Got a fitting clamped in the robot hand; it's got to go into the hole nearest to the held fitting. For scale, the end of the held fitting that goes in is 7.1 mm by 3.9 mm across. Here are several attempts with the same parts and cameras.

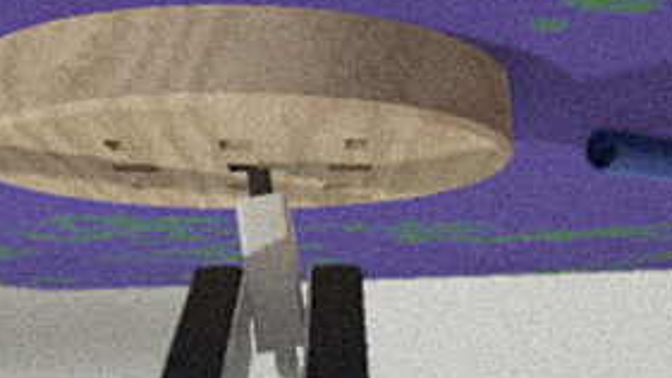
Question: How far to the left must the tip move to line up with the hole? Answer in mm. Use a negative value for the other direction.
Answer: 2.8
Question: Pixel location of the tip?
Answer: (259, 171)
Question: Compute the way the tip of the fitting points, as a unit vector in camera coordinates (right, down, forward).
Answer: [-0.17, -0.93, 0.33]

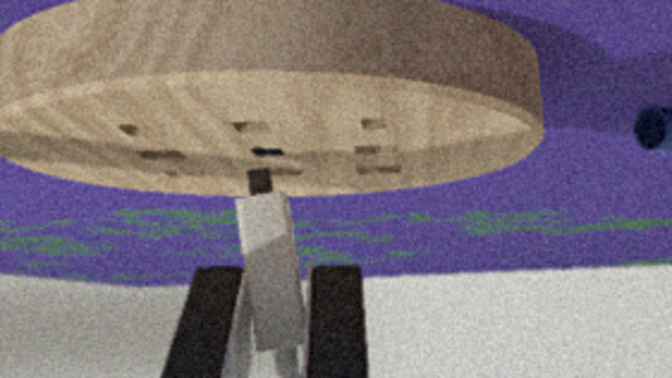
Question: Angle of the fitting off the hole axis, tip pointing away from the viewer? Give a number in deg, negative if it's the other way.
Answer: 1.8
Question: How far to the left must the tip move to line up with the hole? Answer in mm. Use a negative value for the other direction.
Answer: -1.6
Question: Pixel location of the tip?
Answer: (259, 171)
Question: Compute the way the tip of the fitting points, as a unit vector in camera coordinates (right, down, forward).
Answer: [-0.17, -0.92, 0.35]

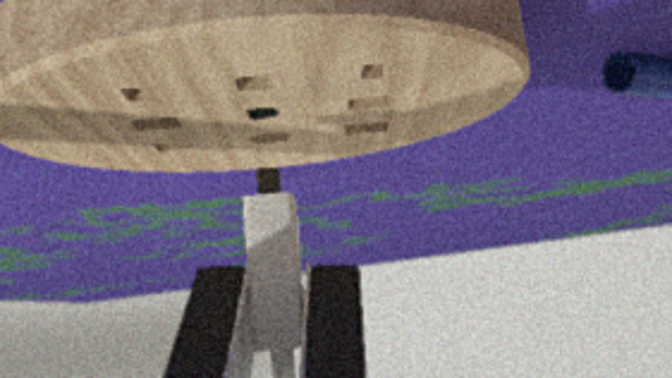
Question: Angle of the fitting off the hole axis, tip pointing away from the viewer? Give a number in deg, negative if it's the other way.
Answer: 0.0
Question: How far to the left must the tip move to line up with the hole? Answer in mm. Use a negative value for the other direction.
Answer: 0.1
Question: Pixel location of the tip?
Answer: (268, 170)
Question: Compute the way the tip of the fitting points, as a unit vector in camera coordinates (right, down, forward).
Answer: [-0.10, -0.93, 0.34]

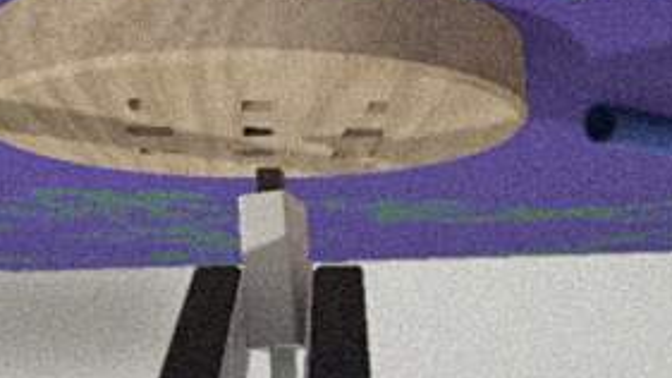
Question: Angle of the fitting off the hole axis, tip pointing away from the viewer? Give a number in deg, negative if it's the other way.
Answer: 4.4
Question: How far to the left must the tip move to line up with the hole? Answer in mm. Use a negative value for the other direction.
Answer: 2.4
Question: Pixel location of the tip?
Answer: (271, 171)
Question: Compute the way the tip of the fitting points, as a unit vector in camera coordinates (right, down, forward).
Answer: [-0.09, -0.91, 0.39]

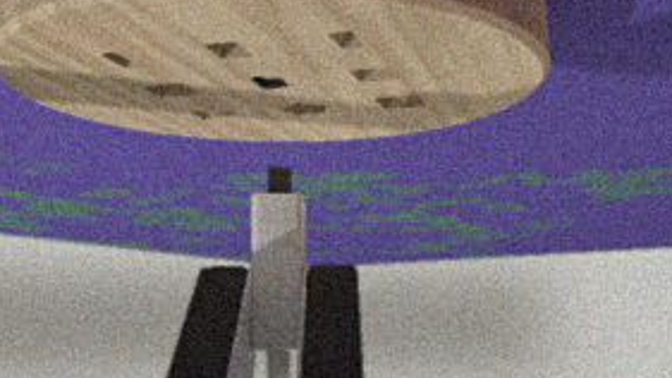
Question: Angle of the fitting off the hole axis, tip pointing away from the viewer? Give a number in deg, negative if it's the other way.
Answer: 0.3
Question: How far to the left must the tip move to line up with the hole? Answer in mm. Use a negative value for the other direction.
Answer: 2.0
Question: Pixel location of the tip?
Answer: (280, 169)
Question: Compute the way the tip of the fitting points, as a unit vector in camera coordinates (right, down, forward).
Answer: [-0.01, -0.94, 0.34]

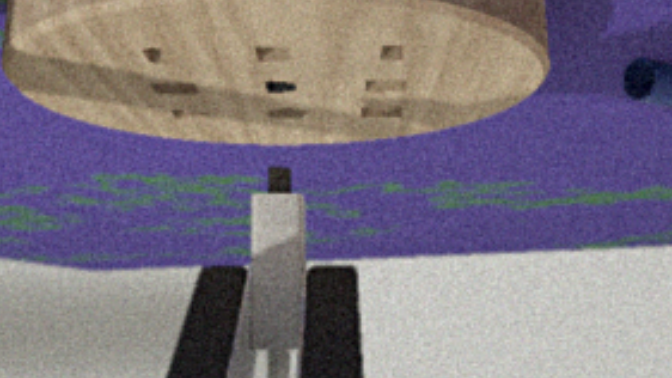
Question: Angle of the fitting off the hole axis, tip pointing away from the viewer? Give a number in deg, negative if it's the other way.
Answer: 0.0
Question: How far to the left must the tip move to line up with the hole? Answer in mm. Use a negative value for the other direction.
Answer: 0.0
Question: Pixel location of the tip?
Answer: (280, 169)
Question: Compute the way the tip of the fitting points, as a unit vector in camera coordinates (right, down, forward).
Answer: [-0.01, -0.94, 0.34]

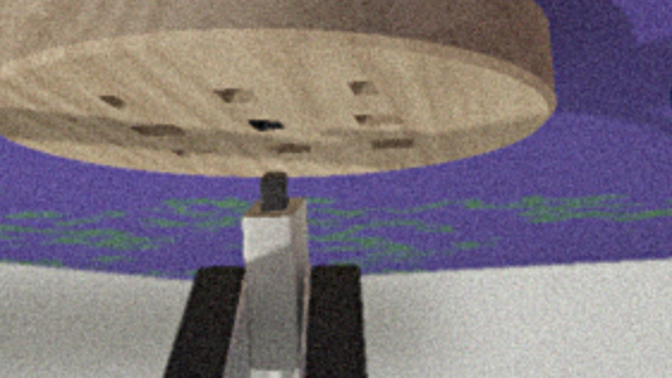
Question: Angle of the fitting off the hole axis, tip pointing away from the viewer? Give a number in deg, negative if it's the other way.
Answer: -20.3
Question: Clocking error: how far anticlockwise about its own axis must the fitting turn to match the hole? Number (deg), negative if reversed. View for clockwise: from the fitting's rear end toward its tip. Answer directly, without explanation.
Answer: 2.4
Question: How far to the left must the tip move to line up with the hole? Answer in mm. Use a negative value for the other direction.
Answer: 1.3
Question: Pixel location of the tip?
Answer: (274, 174)
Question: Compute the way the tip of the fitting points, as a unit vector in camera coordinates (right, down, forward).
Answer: [-0.04, -1.00, -0.01]
